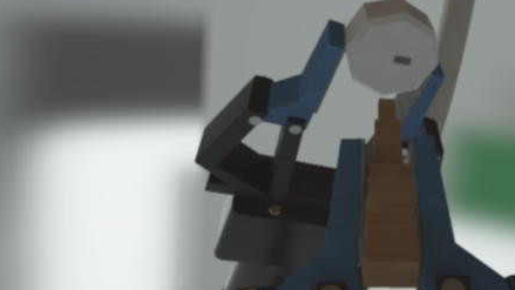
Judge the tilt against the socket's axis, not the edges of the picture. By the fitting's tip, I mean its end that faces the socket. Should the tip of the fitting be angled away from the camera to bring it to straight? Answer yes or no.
no
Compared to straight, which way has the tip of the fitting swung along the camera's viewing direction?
Away from the camera
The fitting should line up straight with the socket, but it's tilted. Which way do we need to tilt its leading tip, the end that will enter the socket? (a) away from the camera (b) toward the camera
b
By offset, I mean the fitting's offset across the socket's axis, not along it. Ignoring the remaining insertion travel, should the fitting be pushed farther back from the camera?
No.
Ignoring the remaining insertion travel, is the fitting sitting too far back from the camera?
Yes.
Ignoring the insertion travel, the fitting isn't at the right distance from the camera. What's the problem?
It's too far from the camera.
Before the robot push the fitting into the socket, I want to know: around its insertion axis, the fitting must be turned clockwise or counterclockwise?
Clockwise
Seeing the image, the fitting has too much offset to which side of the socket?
The left
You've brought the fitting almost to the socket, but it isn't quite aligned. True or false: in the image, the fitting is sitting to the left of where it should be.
True
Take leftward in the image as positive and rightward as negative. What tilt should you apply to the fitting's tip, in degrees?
5°
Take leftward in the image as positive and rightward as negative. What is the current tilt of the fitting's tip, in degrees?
-5°
